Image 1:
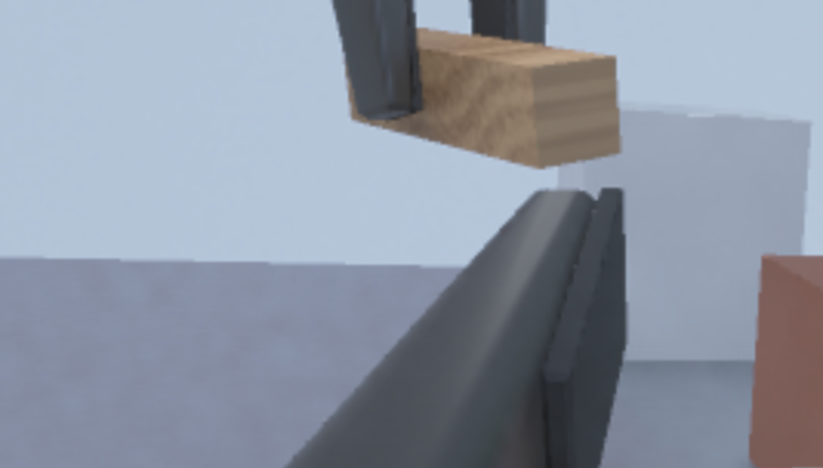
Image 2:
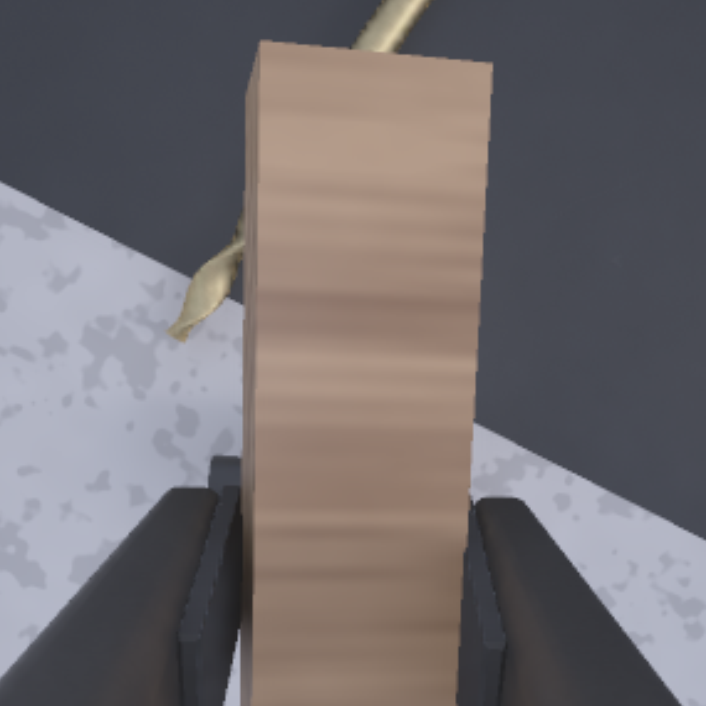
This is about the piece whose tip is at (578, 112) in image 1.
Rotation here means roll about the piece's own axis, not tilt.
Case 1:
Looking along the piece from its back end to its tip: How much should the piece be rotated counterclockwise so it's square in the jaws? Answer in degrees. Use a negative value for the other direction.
9
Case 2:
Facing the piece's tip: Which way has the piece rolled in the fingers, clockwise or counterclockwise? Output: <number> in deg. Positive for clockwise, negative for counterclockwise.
-9
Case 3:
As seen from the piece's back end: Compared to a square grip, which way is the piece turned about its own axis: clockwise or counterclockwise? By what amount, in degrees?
9 degrees clockwise
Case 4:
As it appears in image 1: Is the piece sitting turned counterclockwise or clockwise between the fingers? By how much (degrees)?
9 degrees counterclockwise
